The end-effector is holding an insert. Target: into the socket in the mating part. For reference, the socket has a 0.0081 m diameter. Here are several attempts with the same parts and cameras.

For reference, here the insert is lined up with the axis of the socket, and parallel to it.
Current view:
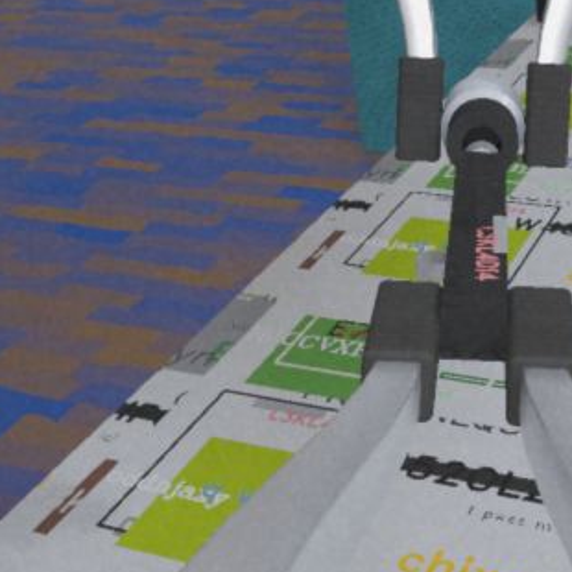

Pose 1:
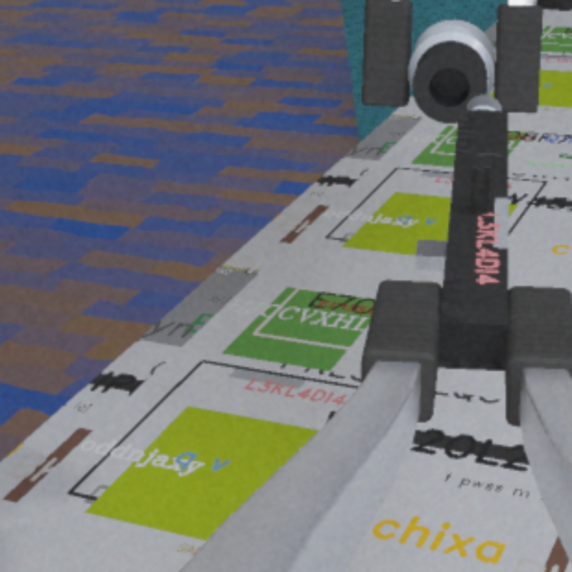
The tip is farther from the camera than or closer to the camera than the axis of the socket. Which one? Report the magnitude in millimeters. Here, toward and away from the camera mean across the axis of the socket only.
2 mm farther
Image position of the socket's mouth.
(449, 87)
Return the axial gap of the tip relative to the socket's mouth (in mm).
8

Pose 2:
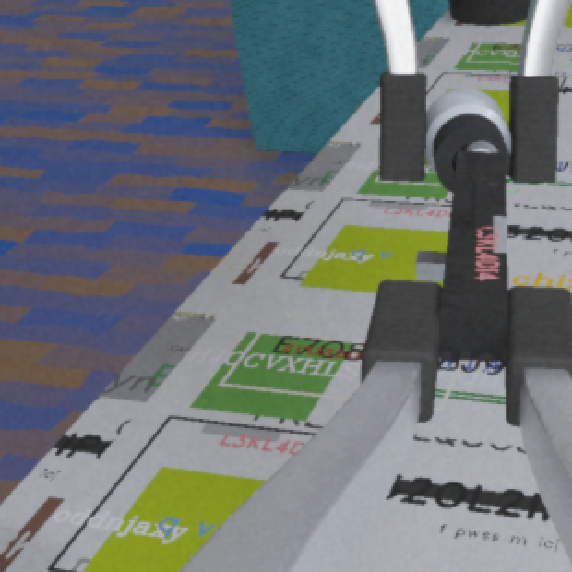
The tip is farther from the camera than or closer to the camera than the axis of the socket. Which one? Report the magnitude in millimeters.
1 mm closer
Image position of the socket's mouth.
(472, 162)
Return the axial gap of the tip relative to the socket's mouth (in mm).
1

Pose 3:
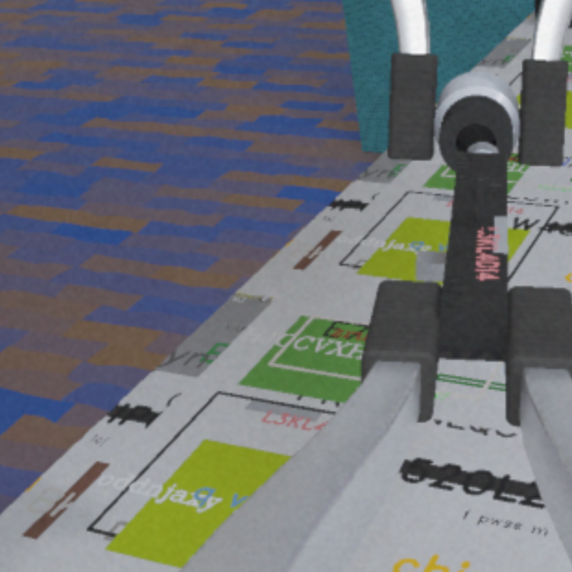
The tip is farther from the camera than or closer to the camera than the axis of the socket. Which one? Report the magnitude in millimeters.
2 mm farther
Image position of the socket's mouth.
(475, 143)
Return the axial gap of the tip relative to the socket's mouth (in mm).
4

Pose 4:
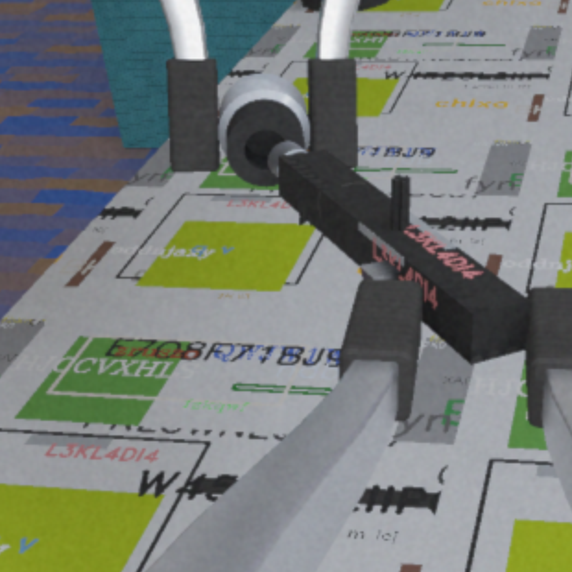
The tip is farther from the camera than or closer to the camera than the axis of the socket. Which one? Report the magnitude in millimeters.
1 mm farther
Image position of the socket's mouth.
(265, 150)
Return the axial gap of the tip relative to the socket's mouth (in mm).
4
